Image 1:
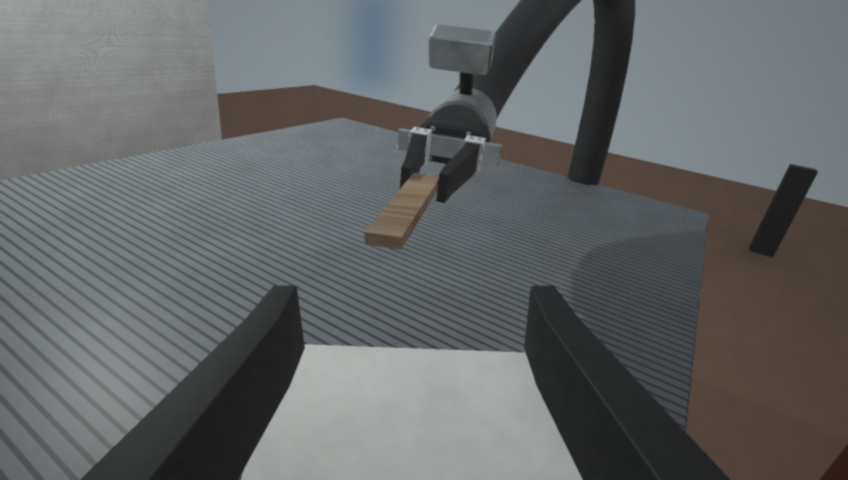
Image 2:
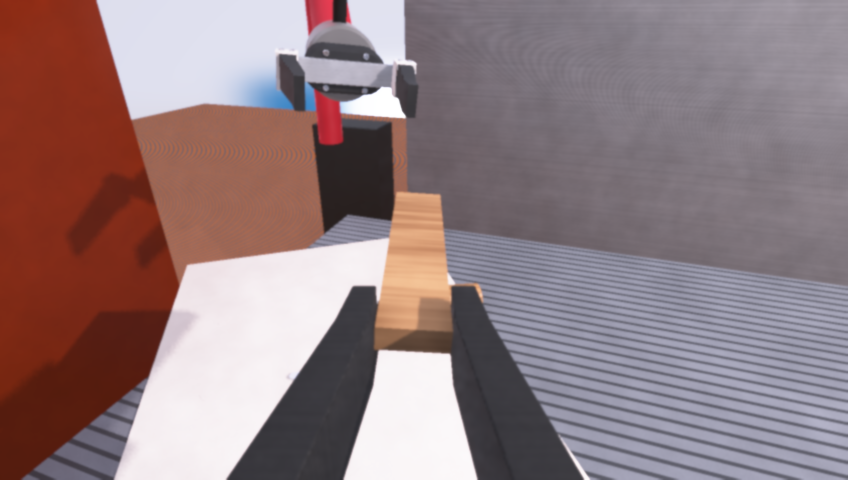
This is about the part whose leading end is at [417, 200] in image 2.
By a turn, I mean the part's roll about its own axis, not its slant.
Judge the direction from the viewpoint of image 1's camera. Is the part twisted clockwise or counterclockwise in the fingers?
Counterclockwise
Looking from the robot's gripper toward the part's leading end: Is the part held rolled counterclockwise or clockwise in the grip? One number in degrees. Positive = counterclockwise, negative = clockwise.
-4
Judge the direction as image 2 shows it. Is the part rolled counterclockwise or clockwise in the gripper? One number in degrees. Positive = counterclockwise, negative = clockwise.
-4
